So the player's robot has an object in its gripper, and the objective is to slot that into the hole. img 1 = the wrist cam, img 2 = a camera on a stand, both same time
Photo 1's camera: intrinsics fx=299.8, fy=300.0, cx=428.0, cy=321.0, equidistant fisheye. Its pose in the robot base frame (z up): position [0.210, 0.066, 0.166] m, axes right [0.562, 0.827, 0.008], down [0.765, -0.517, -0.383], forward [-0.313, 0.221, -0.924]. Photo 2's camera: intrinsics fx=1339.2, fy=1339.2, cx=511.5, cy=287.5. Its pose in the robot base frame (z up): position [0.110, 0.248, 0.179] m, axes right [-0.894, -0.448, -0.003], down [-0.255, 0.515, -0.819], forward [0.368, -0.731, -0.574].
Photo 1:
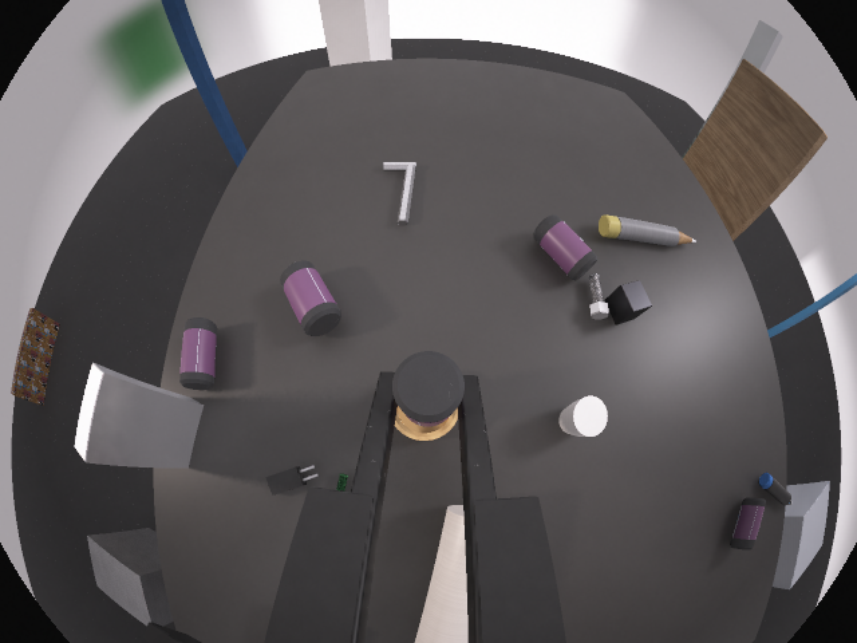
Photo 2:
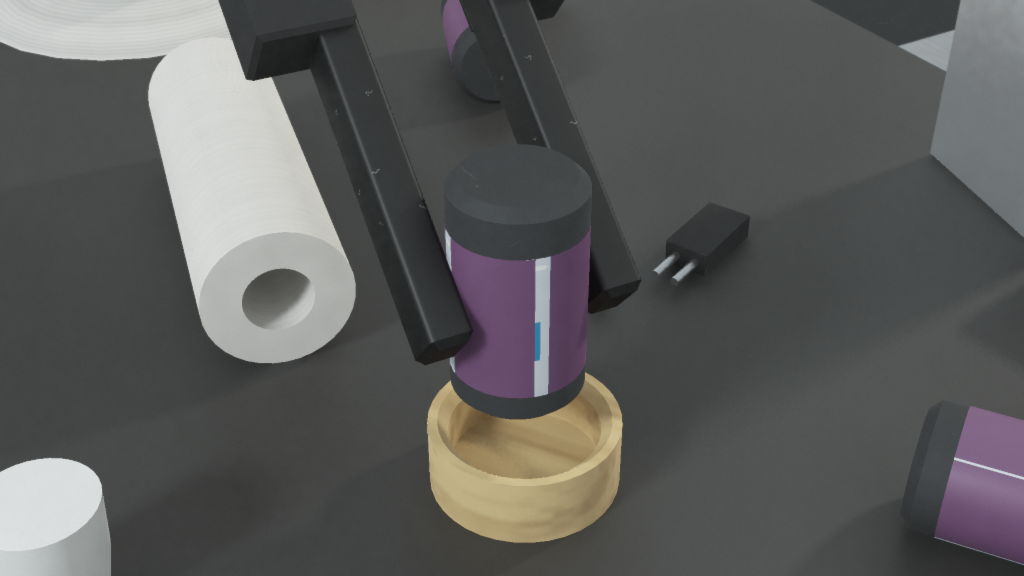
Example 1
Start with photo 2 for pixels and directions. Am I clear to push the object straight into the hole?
Yes. It's lined up and straight, so slide it straight in.

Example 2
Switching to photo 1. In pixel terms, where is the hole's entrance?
(424, 404)

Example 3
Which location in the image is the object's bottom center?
(427, 401)

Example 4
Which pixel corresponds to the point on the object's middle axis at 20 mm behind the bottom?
(428, 395)

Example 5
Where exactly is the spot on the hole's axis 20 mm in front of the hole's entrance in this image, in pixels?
(423, 399)

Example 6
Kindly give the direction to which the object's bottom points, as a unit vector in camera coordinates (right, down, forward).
[-0.01, 0.38, 0.92]

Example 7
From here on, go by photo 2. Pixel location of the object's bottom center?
(517, 383)

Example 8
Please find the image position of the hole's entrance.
(524, 418)

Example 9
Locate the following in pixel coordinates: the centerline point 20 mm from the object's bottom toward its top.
(517, 294)

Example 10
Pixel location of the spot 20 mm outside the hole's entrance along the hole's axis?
(525, 333)

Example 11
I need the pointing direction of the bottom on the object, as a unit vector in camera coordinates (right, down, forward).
[0.00, 0.82, 0.57]

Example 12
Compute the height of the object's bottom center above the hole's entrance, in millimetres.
9.7

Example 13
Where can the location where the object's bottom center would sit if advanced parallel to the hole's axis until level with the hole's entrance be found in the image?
(517, 423)

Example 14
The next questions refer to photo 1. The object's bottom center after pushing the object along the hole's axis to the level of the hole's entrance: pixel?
(427, 403)

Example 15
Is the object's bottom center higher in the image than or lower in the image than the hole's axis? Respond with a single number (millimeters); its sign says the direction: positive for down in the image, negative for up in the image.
-0.5

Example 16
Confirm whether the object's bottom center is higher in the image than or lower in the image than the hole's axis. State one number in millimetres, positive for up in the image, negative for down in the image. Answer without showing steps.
0.5
